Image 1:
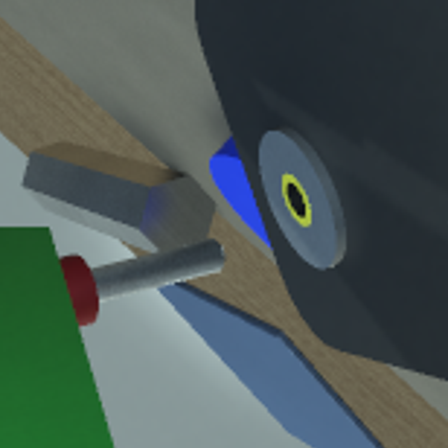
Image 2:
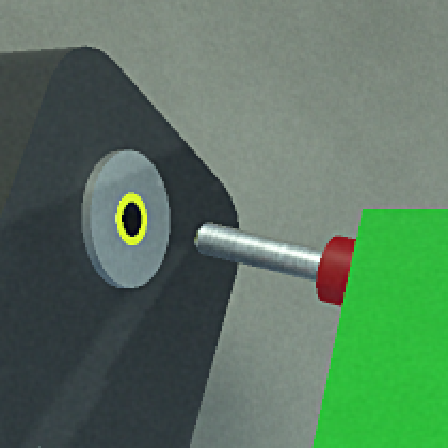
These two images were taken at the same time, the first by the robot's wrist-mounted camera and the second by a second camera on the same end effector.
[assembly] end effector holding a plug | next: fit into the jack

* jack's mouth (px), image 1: (296, 200)
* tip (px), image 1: (219, 253)
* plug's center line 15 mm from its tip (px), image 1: (105, 283)
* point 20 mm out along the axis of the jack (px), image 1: (147, 261)
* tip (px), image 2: (201, 237)
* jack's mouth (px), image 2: (131, 219)
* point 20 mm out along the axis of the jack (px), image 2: (266, 216)
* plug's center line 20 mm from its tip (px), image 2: (346, 272)
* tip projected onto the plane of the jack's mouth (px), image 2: (117, 237)
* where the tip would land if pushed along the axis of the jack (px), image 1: (314, 214)
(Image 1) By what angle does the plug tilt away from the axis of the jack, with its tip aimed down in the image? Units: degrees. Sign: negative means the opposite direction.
7
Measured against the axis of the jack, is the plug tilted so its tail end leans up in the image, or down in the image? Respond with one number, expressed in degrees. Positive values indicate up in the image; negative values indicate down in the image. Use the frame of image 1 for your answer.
7
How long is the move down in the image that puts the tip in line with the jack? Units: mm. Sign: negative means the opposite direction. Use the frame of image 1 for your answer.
-2
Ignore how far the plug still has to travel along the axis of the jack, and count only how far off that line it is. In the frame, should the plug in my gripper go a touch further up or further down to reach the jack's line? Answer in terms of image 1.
up
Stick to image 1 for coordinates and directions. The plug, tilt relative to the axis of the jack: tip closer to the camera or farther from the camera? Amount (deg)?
farther, 11°
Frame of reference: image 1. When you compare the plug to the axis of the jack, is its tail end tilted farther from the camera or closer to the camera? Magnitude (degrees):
closer, 11°
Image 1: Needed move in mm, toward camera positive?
-3 mm
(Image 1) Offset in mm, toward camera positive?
3 mm
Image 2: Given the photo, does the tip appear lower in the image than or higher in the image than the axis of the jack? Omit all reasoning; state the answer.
lower
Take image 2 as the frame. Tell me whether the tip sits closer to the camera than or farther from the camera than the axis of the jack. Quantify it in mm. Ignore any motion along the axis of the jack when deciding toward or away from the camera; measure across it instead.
closer, 3 mm
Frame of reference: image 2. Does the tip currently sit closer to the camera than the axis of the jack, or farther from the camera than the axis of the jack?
closer
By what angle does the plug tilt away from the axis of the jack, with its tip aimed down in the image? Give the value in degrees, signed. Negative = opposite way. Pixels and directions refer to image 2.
-13
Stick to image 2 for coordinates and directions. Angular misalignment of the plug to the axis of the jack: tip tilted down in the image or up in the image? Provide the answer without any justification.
up
